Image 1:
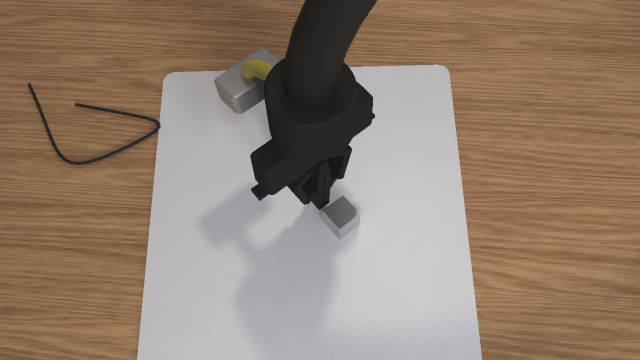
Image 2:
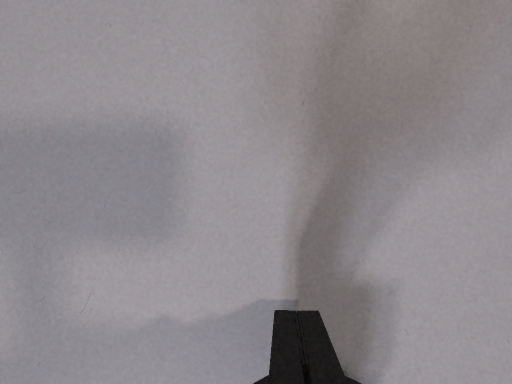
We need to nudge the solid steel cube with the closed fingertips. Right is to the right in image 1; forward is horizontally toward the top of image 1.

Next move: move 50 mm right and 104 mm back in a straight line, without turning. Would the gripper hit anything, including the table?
Yes
